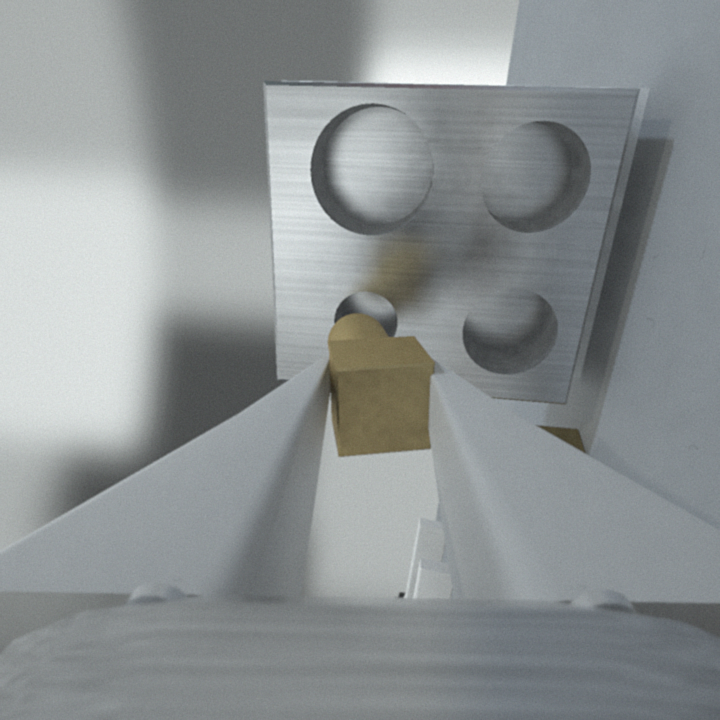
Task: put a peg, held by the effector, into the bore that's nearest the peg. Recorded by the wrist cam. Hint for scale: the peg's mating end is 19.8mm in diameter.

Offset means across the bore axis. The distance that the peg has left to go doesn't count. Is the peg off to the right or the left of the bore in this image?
The left

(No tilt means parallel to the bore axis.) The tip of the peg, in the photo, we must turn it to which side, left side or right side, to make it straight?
right

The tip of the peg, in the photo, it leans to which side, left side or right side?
left

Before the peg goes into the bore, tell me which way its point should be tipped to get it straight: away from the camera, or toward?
Toward

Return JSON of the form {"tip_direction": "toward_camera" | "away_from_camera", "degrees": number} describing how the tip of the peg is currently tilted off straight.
{"tip_direction": "away_from_camera", "degrees": 8}

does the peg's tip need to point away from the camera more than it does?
no

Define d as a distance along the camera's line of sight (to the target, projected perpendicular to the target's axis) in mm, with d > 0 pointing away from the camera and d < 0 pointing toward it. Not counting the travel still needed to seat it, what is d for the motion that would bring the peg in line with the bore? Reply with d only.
-2

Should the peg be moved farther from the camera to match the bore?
No
